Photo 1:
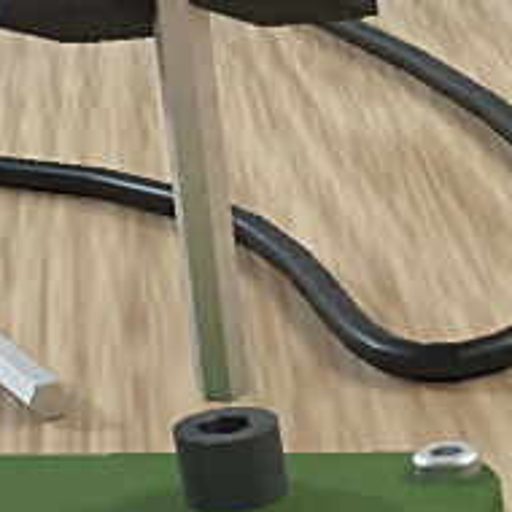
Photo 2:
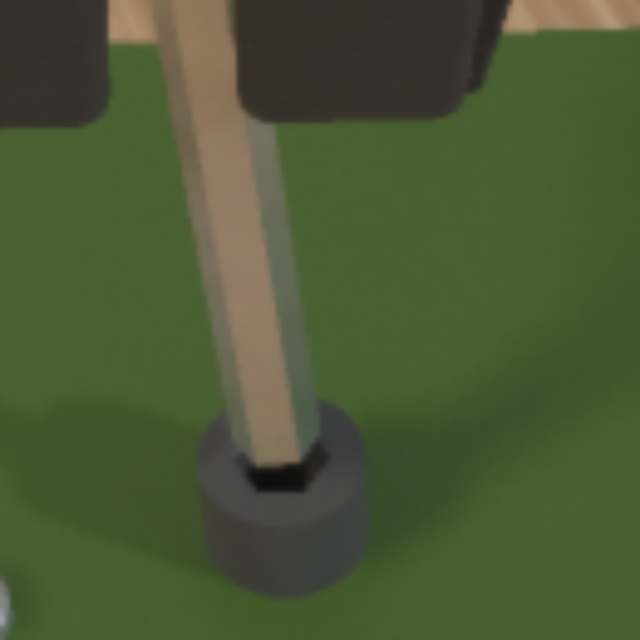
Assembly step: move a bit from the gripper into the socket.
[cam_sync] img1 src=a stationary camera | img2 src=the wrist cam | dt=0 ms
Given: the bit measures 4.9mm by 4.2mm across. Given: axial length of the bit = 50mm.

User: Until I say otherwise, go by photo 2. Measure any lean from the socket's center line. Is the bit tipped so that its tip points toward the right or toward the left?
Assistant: Its tip points toward the right.
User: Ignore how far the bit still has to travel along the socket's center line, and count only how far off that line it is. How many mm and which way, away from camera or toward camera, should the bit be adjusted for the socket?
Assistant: 0.8 mm away from the camera.
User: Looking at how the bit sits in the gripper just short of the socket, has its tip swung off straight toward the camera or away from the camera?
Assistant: Its tip has swung 6° toward the camera.
